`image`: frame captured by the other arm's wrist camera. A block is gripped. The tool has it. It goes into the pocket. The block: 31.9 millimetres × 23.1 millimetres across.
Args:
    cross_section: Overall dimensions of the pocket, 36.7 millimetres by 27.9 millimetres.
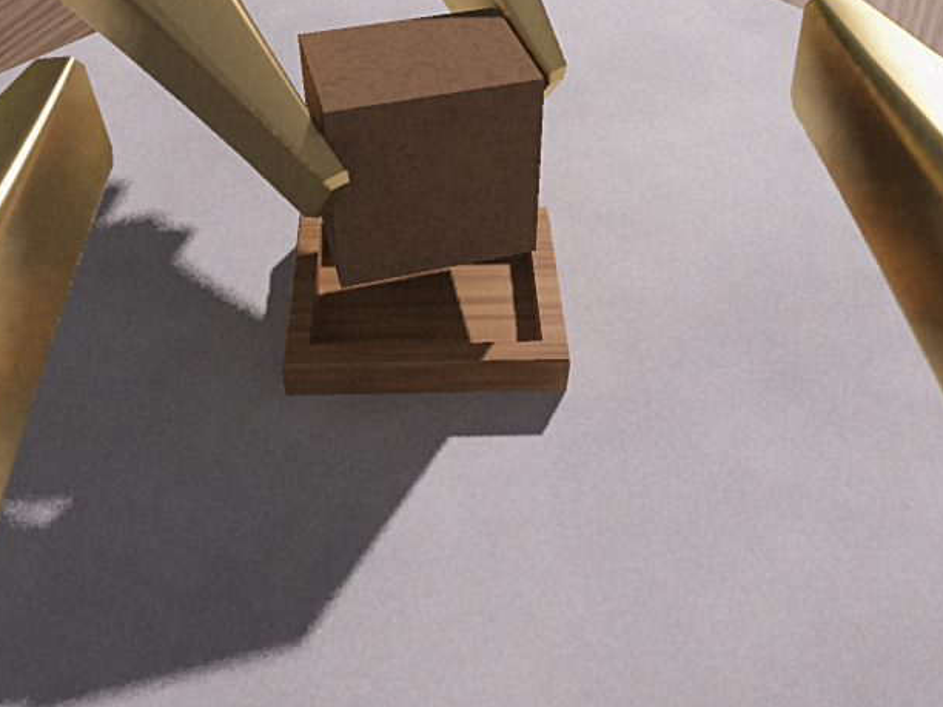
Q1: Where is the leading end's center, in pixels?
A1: (422, 225)

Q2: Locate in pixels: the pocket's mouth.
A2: (425, 278)

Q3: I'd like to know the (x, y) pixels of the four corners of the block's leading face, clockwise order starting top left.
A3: (316, 200), (493, 170), (535, 251), (341, 288)

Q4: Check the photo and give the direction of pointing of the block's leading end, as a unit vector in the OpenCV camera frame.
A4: [0.01, 0.79, 0.61]

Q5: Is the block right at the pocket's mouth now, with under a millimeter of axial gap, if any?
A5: No

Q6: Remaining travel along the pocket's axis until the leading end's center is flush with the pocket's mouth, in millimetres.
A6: 7.1 mm

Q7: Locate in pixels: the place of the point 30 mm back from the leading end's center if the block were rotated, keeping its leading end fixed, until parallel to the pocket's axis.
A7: (421, 77)

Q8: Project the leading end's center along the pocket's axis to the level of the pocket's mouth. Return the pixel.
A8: (423, 255)

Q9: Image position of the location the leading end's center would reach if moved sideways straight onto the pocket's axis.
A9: (425, 248)

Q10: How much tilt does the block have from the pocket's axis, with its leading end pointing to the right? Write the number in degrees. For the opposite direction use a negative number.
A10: +1.1

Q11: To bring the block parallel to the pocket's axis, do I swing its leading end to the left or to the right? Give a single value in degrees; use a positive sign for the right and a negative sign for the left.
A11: -1.1

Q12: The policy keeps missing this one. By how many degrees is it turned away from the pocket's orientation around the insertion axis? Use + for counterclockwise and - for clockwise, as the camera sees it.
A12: 13.7°

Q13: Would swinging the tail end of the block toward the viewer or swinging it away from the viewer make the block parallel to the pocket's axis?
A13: Toward

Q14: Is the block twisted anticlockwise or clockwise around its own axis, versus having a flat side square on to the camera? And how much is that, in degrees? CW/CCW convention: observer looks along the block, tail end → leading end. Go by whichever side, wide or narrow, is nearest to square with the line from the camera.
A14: Anticlockwise, 12.8 deg

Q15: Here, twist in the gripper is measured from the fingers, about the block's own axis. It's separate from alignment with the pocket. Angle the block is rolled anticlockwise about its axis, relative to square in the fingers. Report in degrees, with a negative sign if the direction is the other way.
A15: -23.2

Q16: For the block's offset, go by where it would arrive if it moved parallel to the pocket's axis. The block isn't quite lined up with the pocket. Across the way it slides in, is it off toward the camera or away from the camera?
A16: away

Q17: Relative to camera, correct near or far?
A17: Near
